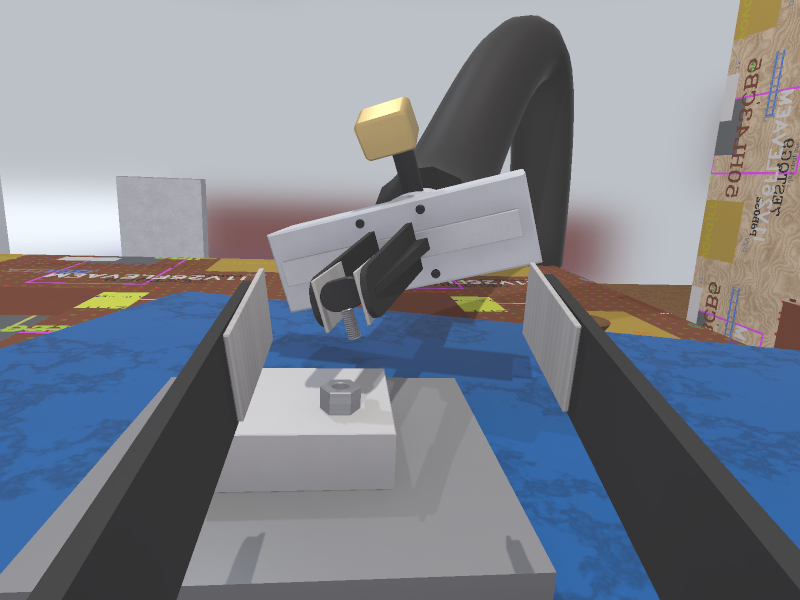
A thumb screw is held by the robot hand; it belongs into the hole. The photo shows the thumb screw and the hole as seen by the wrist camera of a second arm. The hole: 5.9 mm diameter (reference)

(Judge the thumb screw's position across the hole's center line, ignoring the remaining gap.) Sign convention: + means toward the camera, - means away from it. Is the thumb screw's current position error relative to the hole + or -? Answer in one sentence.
The error is -.
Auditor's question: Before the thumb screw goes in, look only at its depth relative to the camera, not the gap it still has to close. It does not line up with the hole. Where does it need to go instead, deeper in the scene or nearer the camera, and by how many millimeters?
Nearer the camera, 19.0 mm
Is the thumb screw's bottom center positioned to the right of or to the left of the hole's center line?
right
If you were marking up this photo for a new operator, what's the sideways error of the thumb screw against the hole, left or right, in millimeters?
Right, 4.8 mm
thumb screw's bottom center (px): (355, 337)
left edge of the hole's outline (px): (331, 385)
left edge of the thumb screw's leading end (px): (348, 339)
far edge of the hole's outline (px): (340, 382)
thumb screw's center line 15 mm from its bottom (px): (344, 299)
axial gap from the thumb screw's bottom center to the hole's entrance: 11.4 mm
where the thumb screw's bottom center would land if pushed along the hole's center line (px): (354, 366)
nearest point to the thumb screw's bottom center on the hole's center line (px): (341, 354)
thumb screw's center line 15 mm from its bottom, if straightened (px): (355, 297)
